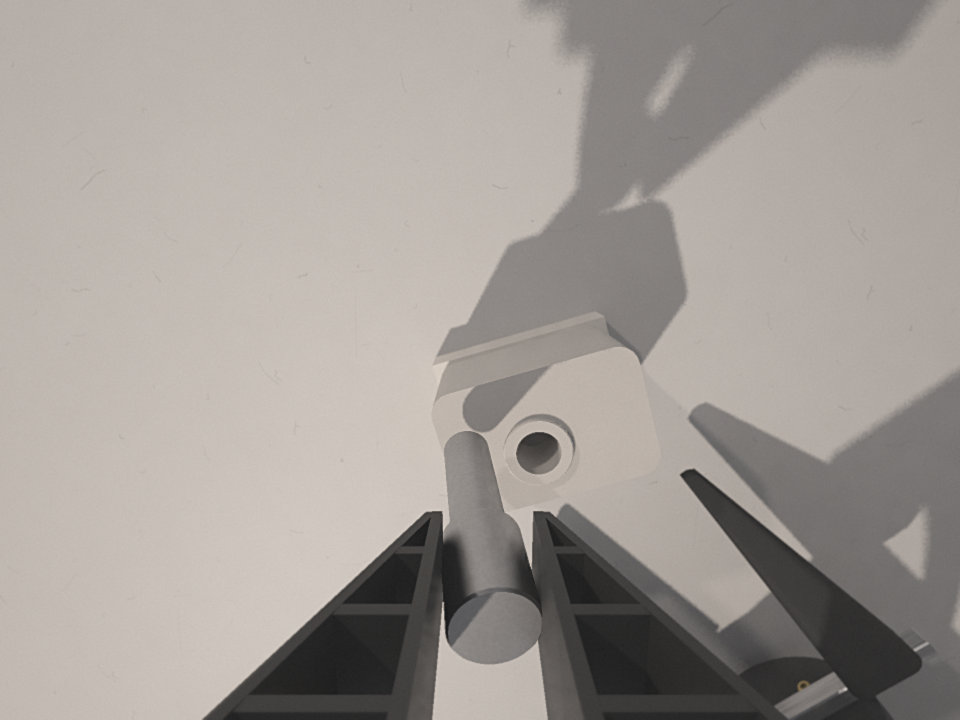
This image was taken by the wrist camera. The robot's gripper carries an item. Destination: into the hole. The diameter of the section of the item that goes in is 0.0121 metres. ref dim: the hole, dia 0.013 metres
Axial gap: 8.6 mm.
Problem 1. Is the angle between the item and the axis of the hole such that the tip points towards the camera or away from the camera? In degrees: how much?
towards, 9.0 degrees

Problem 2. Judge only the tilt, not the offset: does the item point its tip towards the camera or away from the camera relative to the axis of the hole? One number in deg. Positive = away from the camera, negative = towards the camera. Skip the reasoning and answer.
-9.0

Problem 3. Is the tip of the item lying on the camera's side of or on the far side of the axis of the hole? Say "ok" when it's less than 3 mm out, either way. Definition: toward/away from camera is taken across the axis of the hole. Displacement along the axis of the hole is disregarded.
camera's side

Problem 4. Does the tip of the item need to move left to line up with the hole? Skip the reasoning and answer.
no

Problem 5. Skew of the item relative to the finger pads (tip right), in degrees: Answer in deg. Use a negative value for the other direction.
-6.2

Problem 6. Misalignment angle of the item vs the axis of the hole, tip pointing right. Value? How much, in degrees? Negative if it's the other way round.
-5.1

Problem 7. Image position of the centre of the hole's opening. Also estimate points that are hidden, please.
[538, 453]

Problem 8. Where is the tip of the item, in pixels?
[466, 451]

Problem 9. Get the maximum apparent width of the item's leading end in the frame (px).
45 px

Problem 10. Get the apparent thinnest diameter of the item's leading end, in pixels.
39 px

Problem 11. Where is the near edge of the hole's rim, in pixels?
[536, 431]

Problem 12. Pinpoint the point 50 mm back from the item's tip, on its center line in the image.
[489, 592]

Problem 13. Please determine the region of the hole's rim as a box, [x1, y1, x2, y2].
[516, 431, 561, 474]

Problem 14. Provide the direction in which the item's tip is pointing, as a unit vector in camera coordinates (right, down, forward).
[-0.11, -0.35, 0.93]

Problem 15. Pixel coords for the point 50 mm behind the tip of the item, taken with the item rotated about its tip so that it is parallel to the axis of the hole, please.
[459, 559]

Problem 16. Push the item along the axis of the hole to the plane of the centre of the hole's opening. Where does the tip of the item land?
[467, 439]
